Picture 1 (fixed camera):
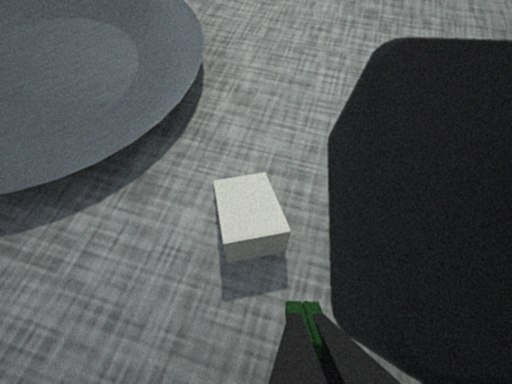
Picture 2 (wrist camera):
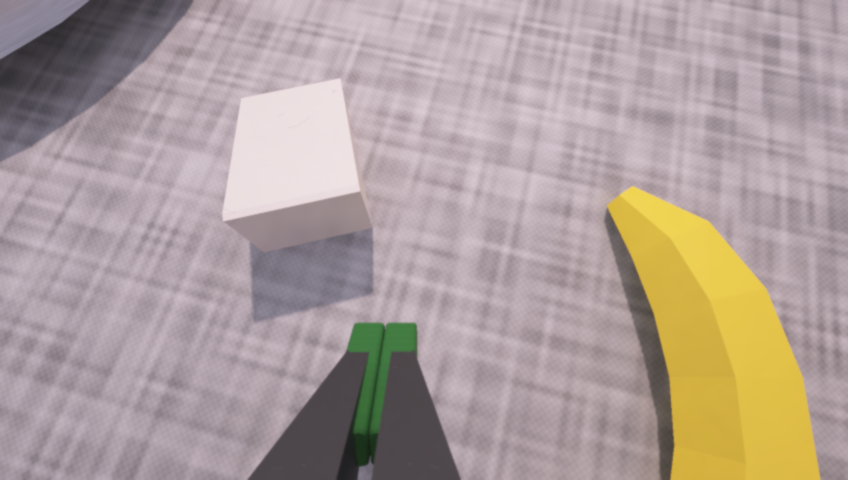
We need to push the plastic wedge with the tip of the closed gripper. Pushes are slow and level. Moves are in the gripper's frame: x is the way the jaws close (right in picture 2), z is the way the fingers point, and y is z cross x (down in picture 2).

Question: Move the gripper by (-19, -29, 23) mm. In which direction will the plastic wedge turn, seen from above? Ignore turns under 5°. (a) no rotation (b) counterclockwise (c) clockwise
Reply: a
